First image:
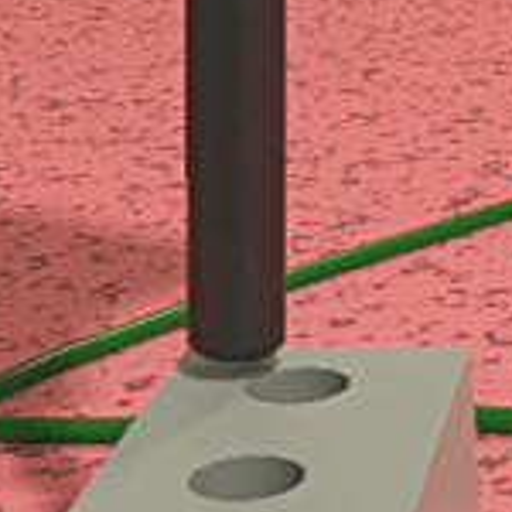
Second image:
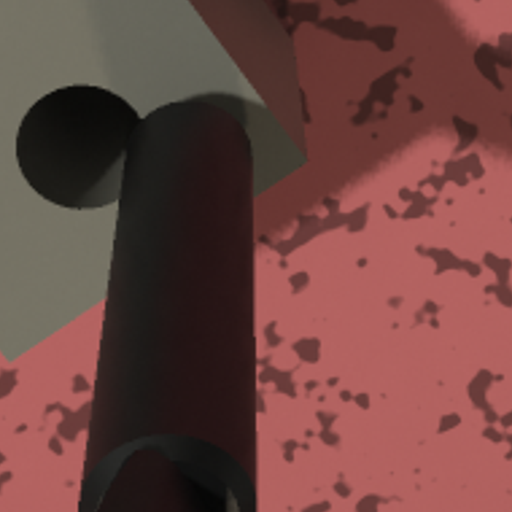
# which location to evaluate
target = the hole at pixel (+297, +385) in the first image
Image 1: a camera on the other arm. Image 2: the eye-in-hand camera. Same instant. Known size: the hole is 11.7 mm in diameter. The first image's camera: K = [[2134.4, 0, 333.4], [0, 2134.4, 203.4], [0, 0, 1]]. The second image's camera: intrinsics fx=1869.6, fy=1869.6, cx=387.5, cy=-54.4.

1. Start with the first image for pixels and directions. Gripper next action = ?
Swing the grasped drill bit's tail end 4.4° left and 3.5° toward the camera, pivoting on its leading end. Shift the grasped drill bit 6.4 mm right and 7.0 mm toward the camera. Then slide it straight in.
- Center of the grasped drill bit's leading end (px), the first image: (236, 351)
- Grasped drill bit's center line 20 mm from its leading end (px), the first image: (235, 175)
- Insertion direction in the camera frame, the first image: [0.07, 0.96, 0.26]
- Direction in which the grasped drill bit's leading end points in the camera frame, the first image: [-0.01, 0.98, 0.19]
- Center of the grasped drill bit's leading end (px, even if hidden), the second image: (189, 153)
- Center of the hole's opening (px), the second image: (82, 147)
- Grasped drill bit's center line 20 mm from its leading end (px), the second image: (182, 263)
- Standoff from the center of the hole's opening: 2.1 mm
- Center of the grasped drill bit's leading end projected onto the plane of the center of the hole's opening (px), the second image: (190, 145)
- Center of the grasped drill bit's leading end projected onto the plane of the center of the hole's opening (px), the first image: (237, 369)
